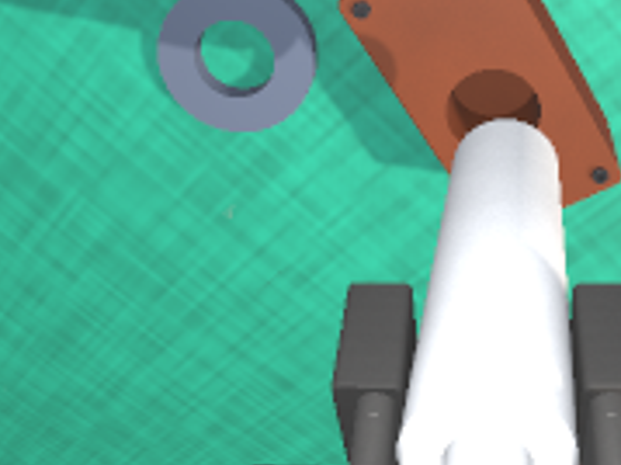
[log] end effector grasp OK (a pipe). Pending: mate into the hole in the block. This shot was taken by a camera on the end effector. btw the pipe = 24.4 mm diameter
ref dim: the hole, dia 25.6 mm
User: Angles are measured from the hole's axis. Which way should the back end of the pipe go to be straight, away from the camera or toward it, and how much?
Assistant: Away from the camera, 6 degrees.
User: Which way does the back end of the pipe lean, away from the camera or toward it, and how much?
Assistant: Toward the camera, 6 degrees.
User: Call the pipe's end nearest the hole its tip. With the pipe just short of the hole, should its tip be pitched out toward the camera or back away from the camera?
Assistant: Out toward the camera
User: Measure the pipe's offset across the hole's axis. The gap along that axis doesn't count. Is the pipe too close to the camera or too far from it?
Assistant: Too close
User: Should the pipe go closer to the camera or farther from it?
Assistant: Farther
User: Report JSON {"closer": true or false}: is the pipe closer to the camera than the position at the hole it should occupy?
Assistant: {"closer": true}
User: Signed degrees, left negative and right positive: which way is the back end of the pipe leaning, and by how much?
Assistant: -2°
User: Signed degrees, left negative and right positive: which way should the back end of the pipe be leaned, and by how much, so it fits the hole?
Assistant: +2°
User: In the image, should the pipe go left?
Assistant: Yes
